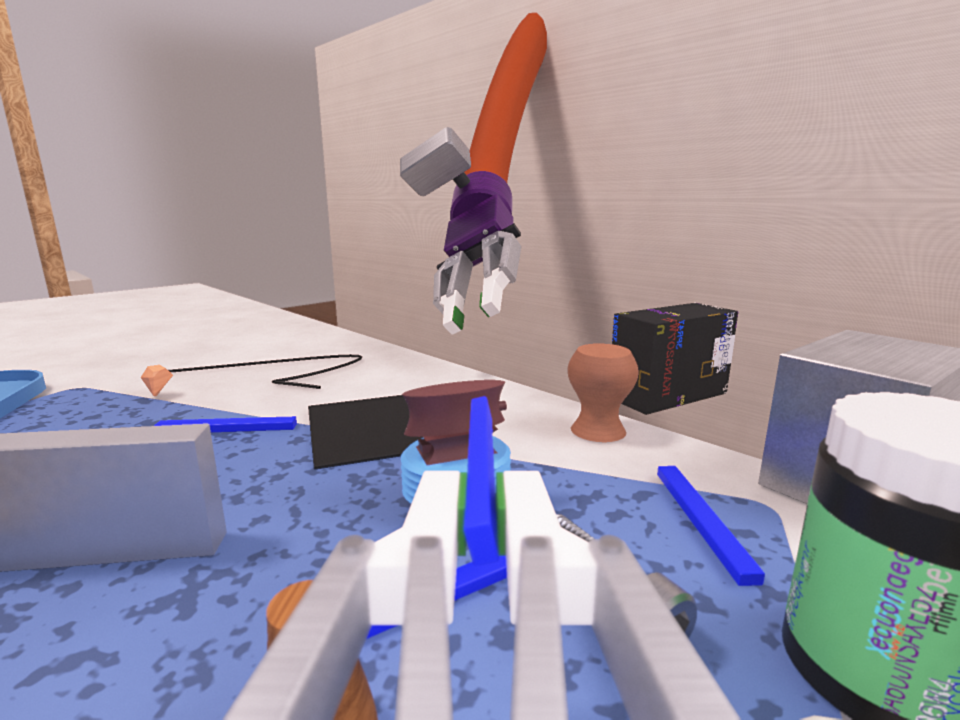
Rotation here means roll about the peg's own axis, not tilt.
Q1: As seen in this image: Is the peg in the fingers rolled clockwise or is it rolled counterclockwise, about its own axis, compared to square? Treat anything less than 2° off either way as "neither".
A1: counterclockwise
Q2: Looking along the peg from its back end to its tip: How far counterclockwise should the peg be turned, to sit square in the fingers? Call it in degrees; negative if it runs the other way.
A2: -12.9
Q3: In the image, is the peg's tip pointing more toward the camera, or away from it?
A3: away
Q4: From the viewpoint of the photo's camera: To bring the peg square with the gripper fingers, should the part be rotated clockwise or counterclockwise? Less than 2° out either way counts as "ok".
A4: clockwise
